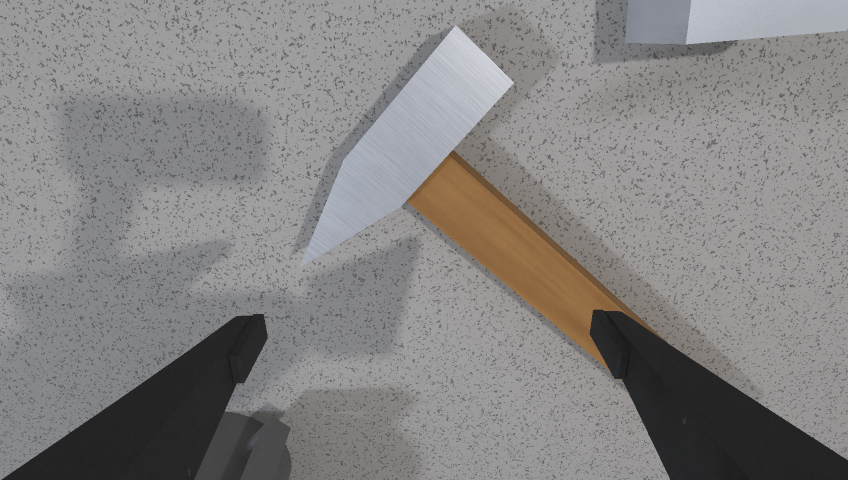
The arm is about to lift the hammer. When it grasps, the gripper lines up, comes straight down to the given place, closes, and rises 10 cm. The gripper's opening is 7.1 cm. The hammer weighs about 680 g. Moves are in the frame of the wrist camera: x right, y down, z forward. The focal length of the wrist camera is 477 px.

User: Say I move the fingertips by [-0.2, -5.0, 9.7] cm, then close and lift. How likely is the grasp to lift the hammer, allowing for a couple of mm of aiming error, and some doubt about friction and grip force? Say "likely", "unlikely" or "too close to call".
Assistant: too close to call

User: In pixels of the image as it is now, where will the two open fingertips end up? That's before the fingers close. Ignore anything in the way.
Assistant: [338, 165] and [506, 162]
